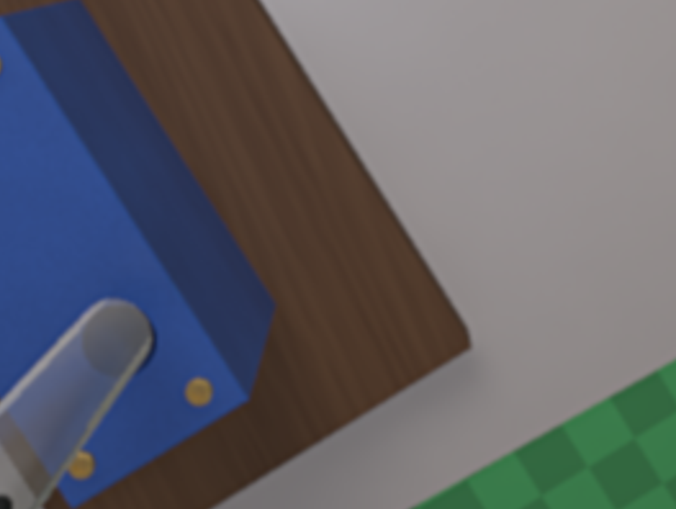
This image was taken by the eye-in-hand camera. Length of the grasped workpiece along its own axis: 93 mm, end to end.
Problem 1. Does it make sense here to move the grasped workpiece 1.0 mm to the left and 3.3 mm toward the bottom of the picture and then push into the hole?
Not yet. Tilt the grasped workpiece's tail end 2° to the right, pivoting on its tip. Then make that move, and guide it straight in.
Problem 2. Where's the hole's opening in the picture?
[119, 341]
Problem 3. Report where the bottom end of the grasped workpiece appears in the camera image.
[116, 333]
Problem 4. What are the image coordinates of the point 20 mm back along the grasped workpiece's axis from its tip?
[74, 384]
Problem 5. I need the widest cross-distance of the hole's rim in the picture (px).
75
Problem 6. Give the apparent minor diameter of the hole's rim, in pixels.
73
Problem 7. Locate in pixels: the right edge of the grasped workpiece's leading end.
[149, 334]
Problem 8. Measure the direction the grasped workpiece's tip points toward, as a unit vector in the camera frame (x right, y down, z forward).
[0.02, -0.03, 1.00]
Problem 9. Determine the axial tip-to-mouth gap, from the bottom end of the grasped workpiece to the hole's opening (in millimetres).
6.0
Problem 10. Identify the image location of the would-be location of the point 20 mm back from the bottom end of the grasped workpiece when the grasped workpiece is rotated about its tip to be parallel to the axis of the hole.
[80, 387]
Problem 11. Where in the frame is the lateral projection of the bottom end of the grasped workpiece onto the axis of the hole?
[110, 355]
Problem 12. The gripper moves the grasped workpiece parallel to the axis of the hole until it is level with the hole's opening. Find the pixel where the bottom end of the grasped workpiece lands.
[125, 320]
